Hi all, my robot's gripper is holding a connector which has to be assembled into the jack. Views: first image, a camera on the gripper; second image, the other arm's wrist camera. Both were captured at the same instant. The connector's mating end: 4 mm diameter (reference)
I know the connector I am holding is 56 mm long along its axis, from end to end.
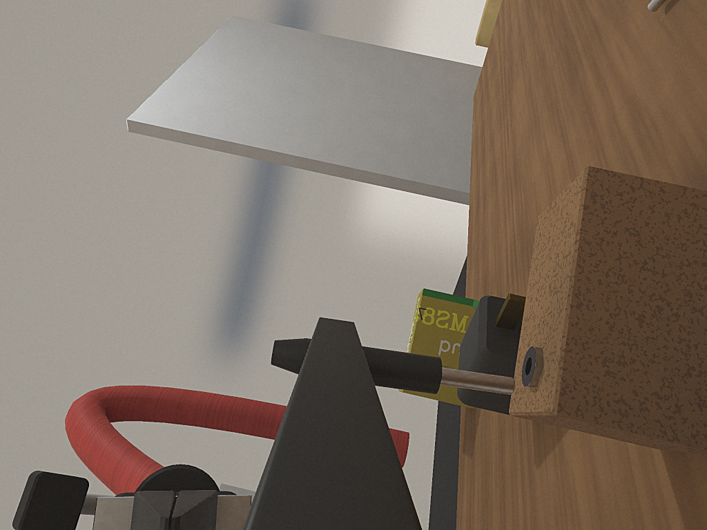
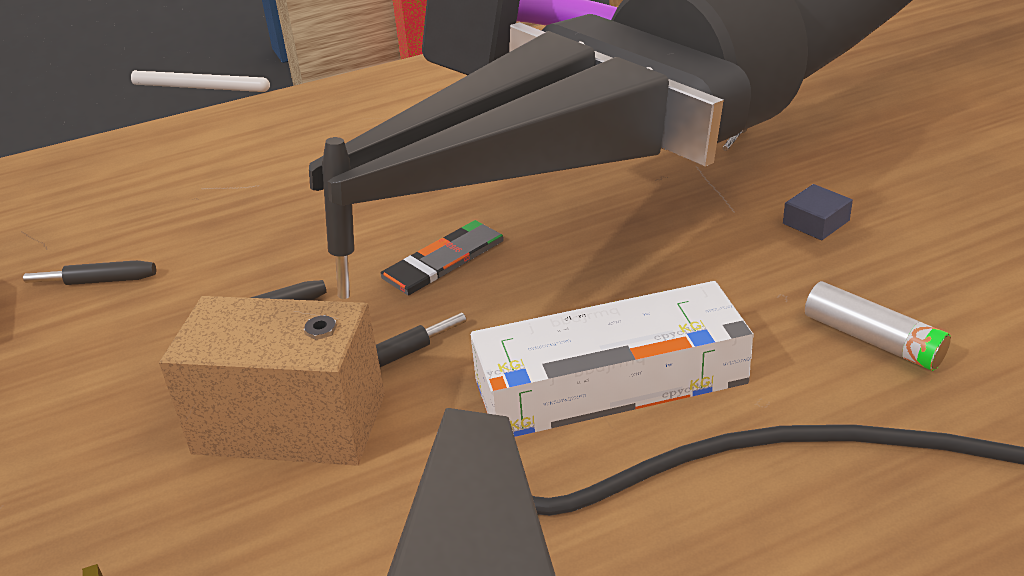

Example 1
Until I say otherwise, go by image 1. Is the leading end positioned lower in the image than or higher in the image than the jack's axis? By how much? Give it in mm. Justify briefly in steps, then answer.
Leading end at [513, 386], jack at [528, 366]
Gap along the axis ≈ 5.4 mm
Pushed straight in, it lands at [536, 391]
Its miss has a component of 23.0 px down in the image
Scale that way ≈ 4.21 px/mm
Offset = 23.0 / 4.21 = 5.5 mm
Answer: 5.5 mm lower
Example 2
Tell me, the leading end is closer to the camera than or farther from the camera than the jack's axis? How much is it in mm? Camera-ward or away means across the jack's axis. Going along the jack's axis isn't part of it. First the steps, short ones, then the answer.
Image 1: leading end at [513, 386], jack at [528, 366]
Image 2: leading end at [343, 297], jack at [319, 325]
Let g be the gap along the axis, d the offset away from image 1's camera, and s the offset downward in image 1
s ≈ 5.5 mm
In image 1 it looks 2.5 mm out along the axis: 0.96 g + 0.28 d - 0.01 s = 2.5
In image 2 it looks 7.3 mm out along the axis: 0.8 g - 0.51 d - 0.32 s = 7.3
Solving: g = 5.4 mm, d = -9.3 mm
Answer: 9.3 mm closer
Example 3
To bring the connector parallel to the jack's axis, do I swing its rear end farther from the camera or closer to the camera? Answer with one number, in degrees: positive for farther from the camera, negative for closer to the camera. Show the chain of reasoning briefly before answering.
If it were straight, the connector would be seen about 75° from end-on
It's seen about 69° from end-on
Its rear end leans 75 - 69 = 6° closer to the camera, so its leading end points farther from the camera
Answer: 6
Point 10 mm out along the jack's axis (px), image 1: [489, 357]
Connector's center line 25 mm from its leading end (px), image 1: [407, 371]
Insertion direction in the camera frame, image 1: [0.98, 0.22, -0.04]
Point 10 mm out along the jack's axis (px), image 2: [314, 300]
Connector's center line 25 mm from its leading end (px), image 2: [340, 230]
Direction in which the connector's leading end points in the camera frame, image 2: [-0.04, 0.84, 0.53]
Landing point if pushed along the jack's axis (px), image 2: [346, 310]
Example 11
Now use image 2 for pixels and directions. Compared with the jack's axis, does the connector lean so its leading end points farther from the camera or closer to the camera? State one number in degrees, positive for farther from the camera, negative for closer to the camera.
-2
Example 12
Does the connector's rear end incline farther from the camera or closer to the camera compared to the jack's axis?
Farther
